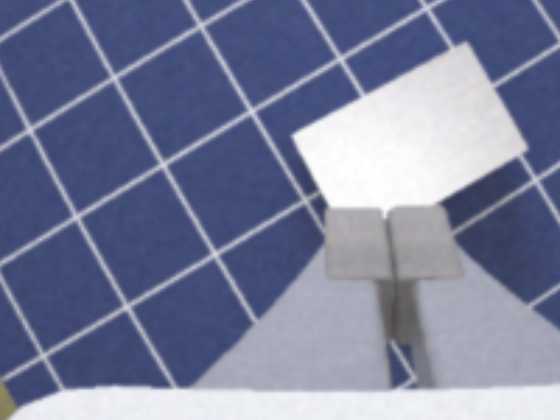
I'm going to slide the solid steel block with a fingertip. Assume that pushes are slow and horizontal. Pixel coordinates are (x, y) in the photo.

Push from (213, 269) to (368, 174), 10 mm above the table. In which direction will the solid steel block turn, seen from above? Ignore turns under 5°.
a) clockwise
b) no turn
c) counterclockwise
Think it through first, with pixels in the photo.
In the photo, it goes mostly right.
The center of mass is at (407, 147).
The push's line passes through the center of mass.
Pushing right, through the center of mass, slides it with almost no turn.
Answer: b
